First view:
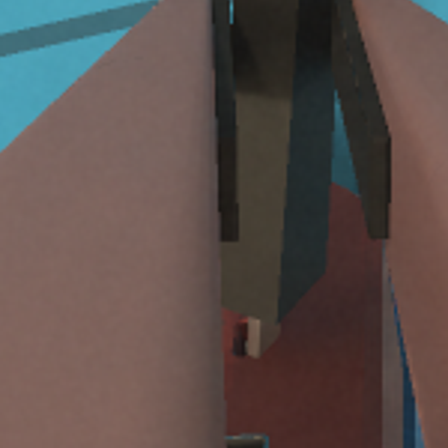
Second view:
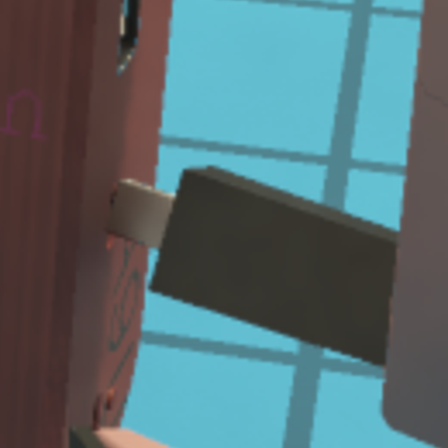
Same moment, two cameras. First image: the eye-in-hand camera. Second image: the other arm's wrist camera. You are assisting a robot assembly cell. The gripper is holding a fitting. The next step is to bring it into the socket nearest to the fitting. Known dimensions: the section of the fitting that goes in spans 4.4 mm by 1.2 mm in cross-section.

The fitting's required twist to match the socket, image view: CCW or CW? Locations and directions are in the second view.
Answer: CCW
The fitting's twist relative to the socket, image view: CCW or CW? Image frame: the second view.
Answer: CW
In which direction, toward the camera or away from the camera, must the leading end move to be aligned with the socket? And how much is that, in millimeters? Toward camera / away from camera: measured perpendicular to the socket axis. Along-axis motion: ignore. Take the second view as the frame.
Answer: away, 2.3 mm
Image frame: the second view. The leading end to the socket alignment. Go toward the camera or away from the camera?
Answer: away
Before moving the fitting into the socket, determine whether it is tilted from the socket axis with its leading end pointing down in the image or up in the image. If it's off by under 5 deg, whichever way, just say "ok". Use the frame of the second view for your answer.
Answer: up
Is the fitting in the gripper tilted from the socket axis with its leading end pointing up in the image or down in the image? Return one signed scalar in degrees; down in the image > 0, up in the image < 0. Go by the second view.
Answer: -7
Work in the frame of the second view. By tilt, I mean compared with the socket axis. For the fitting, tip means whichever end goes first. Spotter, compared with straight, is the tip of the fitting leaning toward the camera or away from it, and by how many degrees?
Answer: Away from the camera, 9°
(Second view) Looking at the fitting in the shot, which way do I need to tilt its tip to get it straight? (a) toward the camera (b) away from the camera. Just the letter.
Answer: a
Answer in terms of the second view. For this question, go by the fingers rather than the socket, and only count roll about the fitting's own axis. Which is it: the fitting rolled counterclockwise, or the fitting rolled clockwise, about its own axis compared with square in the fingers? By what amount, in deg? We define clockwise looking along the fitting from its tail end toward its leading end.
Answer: clockwise, 28 deg
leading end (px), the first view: [263, 344]
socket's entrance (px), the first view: [247, 336]
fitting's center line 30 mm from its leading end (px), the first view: [286, 19]
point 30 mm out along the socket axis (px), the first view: [193, 20]
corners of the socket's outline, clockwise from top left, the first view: [238, 320], [259, 318], [255, 353], [234, 355]
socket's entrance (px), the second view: [113, 216]
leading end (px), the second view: [115, 205]
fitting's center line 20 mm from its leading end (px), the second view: [360, 288]
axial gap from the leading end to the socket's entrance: 0.4 mm
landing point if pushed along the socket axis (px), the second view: [109, 204]
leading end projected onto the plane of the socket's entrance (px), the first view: [264, 348]
